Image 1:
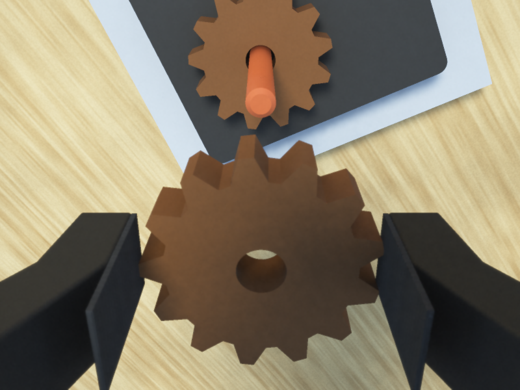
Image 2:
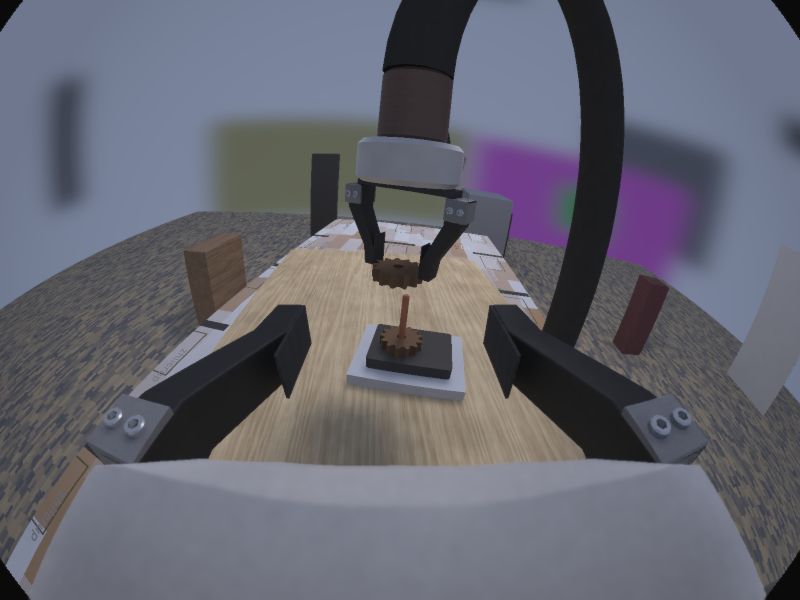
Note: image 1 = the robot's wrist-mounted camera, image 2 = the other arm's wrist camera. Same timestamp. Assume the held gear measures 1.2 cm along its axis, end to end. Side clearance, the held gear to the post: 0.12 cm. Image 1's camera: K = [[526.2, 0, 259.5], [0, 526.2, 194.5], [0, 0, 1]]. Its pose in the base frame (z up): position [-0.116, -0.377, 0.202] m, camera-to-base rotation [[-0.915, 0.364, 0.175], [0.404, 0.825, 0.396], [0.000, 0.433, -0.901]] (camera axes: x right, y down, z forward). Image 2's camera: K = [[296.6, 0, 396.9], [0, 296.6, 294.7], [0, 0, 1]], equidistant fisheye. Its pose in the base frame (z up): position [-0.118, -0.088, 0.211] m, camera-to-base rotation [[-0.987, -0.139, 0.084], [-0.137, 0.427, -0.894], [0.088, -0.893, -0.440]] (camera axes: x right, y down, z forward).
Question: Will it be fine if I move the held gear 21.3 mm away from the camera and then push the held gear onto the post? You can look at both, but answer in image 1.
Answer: No. That move goes the wrong way. Shift the held gear 21.3 mm towards the camera. Then slide it straight on.
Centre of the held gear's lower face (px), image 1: (261, 239)
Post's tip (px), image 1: (260, 104)
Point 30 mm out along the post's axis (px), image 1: (261, 151)
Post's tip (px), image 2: (406, 294)
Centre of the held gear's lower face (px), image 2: (397, 278)
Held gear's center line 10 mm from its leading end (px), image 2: (398, 268)
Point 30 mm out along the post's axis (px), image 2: (409, 266)
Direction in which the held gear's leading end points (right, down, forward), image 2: [-0.08, 0.90, 0.44]
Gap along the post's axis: 24.1 mm
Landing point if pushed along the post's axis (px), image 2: (394, 302)
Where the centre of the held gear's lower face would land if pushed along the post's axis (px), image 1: (261, 189)
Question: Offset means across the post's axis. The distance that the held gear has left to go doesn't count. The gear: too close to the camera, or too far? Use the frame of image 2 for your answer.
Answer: Too close
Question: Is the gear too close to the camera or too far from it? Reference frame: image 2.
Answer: Too close
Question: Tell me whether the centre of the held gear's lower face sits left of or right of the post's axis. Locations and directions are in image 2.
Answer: Left
